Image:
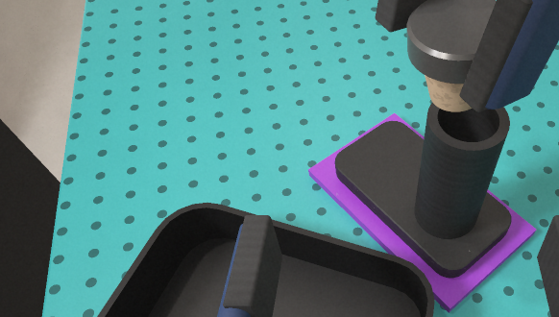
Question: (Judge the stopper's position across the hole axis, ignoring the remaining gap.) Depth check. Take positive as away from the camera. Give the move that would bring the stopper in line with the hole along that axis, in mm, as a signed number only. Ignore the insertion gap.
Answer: +6.9
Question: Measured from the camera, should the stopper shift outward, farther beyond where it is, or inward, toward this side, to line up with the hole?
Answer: Outward
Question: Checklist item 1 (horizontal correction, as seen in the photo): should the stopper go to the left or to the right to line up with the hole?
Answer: Right
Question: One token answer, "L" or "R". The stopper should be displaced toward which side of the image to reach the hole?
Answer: R
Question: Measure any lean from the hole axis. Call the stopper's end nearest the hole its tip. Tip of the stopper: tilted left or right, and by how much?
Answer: Right by 5°
